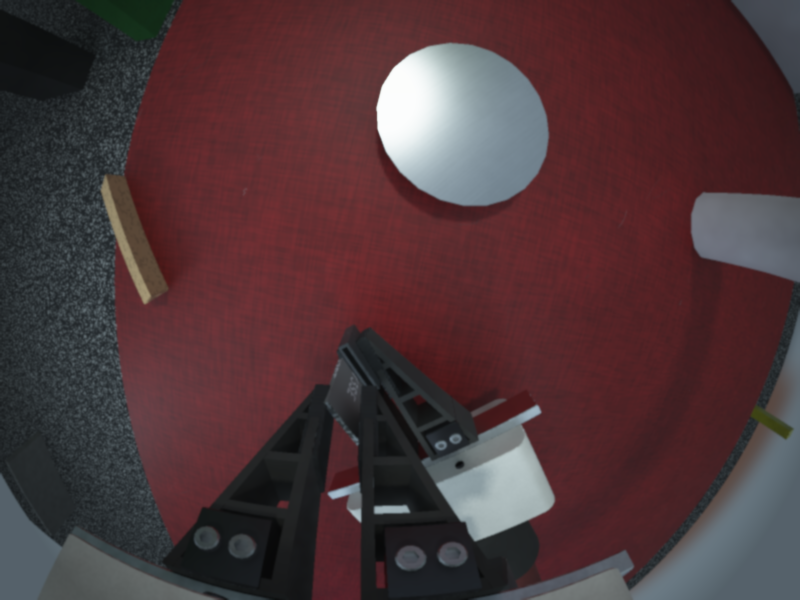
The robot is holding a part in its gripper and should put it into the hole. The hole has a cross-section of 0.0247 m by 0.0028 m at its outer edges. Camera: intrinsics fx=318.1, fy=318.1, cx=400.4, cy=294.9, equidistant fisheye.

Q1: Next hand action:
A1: It's lined up and straight, so slide it straight in.

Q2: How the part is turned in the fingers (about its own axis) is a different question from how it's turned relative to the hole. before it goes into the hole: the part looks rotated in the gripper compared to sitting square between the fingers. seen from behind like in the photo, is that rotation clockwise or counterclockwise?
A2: counterclockwise

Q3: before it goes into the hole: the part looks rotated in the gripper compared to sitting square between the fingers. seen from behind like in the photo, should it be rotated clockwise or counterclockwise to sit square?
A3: clockwise
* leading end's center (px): x=356, y=380
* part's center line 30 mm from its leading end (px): x=346, y=424
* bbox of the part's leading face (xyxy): [338, 357, 373, 402]
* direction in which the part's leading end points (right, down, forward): [-0.01, -0.27, 0.96]
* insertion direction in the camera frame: [-0.01, -0.27, 0.96]
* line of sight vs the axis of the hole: 30 deg
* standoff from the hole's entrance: 10.0 mm
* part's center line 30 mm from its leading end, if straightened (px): x=346, y=424
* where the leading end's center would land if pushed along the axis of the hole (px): x=358, y=369
